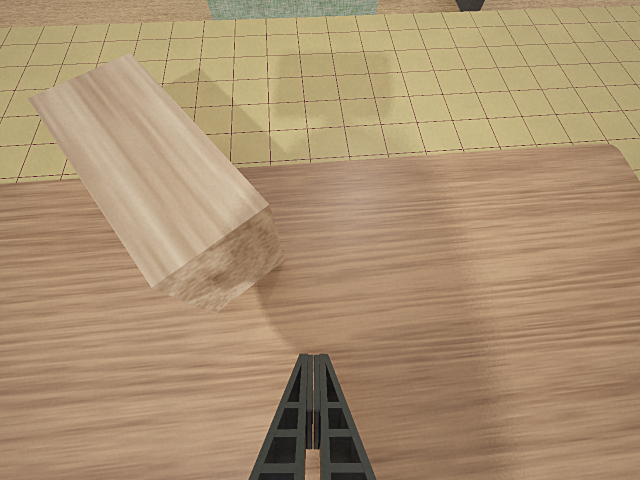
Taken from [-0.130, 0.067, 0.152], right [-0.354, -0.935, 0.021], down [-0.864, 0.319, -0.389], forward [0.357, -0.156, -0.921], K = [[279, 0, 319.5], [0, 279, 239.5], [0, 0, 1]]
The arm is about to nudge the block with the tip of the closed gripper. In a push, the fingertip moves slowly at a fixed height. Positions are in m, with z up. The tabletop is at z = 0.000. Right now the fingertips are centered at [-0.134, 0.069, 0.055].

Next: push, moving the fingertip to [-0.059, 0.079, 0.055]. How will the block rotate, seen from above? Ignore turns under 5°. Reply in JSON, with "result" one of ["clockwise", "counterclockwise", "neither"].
{"result": "counterclockwise"}

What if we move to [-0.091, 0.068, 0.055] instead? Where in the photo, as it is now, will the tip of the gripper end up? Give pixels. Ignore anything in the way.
[274, 251]

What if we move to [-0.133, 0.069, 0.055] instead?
[310, 370]

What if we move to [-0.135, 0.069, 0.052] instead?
[314, 373]

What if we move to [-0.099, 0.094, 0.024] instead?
[233, 309]
